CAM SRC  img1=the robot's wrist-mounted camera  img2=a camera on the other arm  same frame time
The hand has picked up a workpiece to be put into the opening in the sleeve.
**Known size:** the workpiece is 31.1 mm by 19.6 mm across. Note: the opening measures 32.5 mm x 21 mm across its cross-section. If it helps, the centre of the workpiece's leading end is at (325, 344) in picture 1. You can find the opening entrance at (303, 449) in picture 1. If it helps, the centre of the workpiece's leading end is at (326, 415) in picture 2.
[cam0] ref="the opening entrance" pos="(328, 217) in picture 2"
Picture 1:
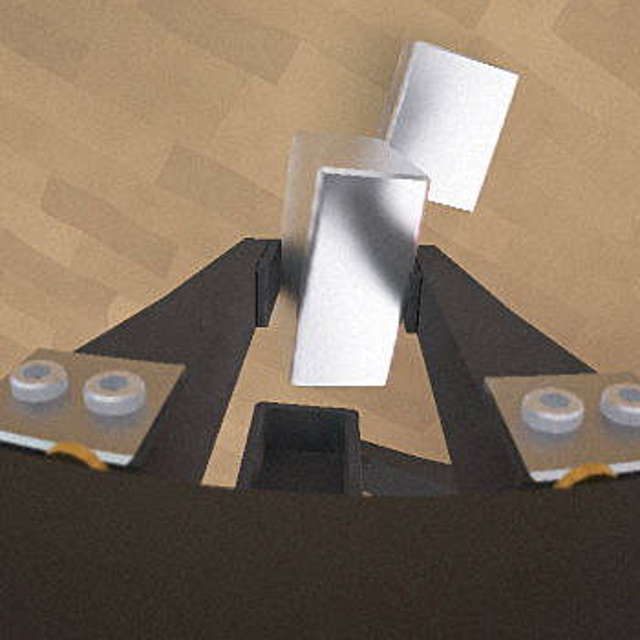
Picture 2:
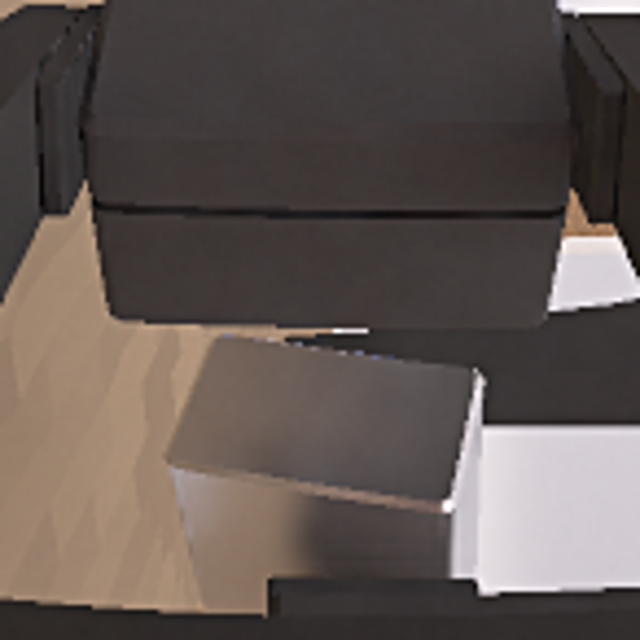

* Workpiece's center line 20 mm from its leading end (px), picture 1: (338, 257)
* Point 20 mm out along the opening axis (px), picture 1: (307, 376)
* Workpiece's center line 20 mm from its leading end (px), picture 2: (336, 516)
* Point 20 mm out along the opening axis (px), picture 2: (326, 346)
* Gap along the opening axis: 28.3 mm
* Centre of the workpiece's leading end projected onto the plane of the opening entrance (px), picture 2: (328, 242)
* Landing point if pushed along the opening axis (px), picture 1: (316, 450)

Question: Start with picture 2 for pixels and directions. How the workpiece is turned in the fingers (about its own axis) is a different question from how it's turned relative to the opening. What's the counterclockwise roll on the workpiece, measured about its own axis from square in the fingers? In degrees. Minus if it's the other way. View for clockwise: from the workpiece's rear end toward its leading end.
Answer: 13

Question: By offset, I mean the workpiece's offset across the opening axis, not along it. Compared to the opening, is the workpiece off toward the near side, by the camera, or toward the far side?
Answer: Toward the near side, 3.1 mm.

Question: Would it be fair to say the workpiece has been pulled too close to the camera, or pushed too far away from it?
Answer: pulled

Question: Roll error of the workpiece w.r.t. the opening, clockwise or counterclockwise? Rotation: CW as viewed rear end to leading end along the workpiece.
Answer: Counterclockwise

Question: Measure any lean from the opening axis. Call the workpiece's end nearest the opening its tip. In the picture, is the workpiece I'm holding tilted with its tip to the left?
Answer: Yes

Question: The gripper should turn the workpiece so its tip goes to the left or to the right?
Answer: So the tip goes to the right.

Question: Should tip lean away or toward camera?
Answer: toward

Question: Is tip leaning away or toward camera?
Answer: away
